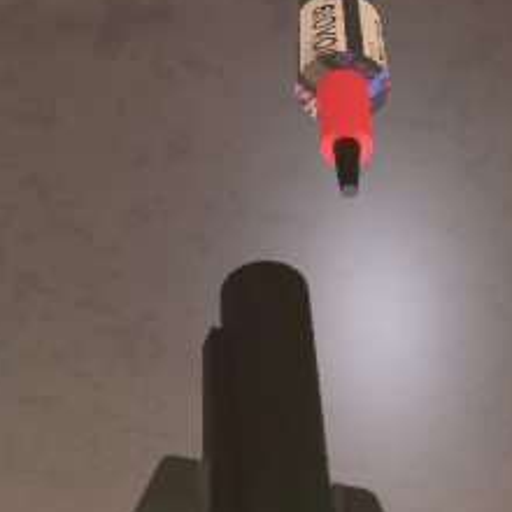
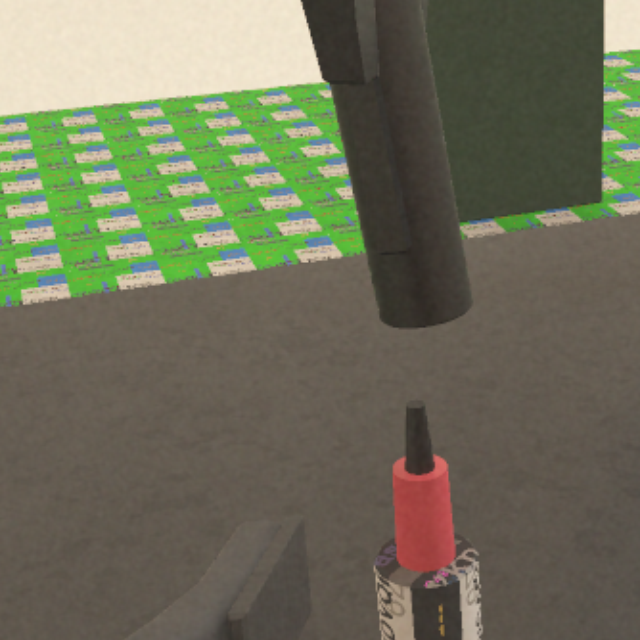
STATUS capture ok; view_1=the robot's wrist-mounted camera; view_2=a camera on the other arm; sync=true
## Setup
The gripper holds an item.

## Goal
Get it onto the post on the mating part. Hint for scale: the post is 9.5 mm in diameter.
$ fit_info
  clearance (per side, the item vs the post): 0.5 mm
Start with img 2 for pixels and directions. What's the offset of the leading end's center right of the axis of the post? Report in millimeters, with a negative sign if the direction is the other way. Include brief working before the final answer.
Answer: Leading end at (426, 311), post at (415, 404)
Gap along the axis ≈ 20.4 mm
Pushed straight on, it lands at (435, 443)
Its miss has a component of 17.2 px right
Scale that way ≈ 6.82 px/mm
Offset = 17.2 / 6.82 = 2.5 mm
Answer: 2.5

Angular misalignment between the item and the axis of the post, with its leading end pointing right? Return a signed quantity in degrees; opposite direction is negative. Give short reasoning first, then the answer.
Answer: Leading end at (426, 311)
30 mm back along its center line: (382, 82)
If it were straight, that would be at (412, 82)
The difference has a component of 29.9 px left
At about 8.18 px/mm, that's 29.9 / 8.18 = 3.7 mm
Its tail end leans asin(3.7 / 30) = 7° that way, so its leading end points right
Answer: 7

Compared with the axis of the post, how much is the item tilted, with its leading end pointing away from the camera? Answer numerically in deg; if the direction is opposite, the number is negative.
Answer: -3

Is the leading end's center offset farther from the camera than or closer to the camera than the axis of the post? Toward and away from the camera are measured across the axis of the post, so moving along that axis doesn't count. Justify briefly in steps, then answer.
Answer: Img 2: leading end at (426, 311), post at (415, 404)
Img 1: leading end at (264, 292), post at (349, 191)
Let g be the gap along the axis, d the offset away from img 2's camera, and s the offset to the right in img 2
s ≈ 2.5 mm
In img 2 it looks 12.4 mm out along the axis: 0.89 g + 0.45 d = 12.4
In img 1 it looks -13.0 mm across the axis (right is positive): 0.98 d - 0.19 s = -13.0
Solving: g = 20.4 mm, d = -12.8 mm
Answer: Closer
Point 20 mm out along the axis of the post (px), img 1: (354, 285)
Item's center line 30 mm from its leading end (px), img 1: (275, 462)
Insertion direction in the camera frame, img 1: [0.02, -0.88, 0.47]
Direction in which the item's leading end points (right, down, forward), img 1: [-0.05, -0.82, 0.57]
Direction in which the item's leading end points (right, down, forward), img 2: [0.13, 0.86, 0.50]
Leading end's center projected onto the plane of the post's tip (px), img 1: (267, 196)

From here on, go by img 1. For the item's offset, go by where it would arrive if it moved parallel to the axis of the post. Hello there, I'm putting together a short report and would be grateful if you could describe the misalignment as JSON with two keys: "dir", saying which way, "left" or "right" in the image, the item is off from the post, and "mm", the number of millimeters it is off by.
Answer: {"dir": "left", "mm": 12.9}

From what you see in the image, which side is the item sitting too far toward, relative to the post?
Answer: The left
